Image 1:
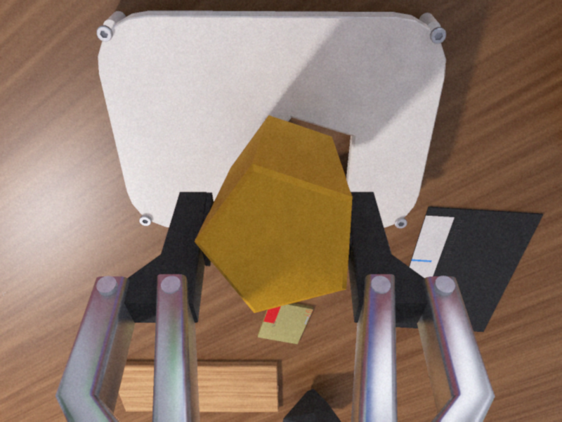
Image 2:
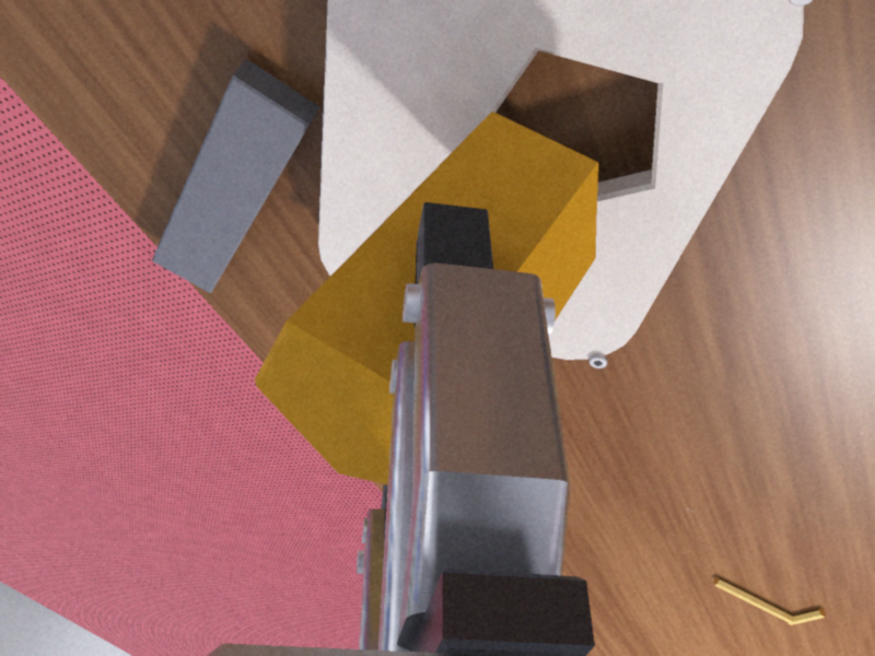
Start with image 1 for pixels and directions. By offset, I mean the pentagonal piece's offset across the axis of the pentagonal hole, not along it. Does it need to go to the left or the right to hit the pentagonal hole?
right
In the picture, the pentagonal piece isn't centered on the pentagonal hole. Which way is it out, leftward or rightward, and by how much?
Leftward, 8.1 mm
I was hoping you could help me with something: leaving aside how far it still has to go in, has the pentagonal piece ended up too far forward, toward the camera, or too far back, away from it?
forward
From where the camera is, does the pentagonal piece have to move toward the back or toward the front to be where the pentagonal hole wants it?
back
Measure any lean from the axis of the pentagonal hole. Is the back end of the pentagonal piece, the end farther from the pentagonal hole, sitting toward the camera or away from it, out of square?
Toward the camera
